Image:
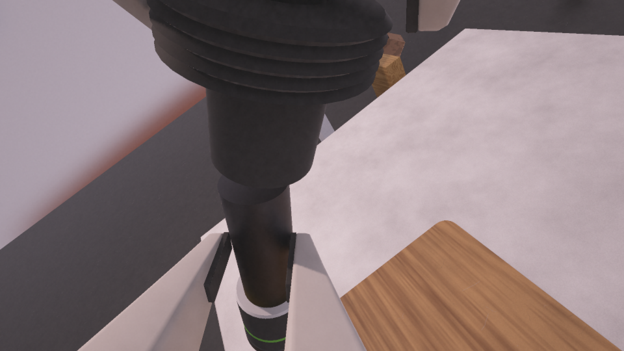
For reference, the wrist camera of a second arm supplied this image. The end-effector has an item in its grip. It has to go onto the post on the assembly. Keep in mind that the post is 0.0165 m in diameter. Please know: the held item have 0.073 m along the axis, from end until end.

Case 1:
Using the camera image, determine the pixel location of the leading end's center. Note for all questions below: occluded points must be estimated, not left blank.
(263, 152)
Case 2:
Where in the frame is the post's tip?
(253, 180)
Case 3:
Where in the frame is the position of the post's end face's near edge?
(256, 204)
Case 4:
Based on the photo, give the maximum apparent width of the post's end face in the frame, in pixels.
72 px
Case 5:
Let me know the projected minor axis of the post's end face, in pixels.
43 px
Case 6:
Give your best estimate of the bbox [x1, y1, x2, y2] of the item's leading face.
[210, 123, 312, 189]
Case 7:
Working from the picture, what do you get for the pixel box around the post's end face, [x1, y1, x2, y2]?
[217, 160, 289, 204]
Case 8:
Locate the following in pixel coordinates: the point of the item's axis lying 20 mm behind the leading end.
(270, 67)
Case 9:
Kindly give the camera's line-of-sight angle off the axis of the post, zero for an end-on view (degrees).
52°
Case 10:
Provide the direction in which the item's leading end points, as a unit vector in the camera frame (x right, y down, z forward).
[-0.18, 0.72, 0.67]
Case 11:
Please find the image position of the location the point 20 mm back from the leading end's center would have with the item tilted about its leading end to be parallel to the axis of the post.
(251, 61)
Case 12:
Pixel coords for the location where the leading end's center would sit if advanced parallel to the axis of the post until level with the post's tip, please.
(266, 175)
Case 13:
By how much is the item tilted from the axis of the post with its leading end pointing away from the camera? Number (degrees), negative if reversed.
8
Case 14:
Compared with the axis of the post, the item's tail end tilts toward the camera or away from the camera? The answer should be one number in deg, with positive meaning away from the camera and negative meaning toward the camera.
-8
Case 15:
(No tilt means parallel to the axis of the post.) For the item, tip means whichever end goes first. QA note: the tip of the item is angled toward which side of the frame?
Left
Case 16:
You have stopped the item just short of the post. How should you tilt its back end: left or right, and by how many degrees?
Left, 9°
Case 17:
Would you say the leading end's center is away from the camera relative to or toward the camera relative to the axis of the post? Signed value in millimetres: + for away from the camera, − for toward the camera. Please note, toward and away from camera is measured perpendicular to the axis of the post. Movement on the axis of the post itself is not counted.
1.3
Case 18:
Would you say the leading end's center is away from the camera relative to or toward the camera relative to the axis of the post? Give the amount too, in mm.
away, 1.3 mm
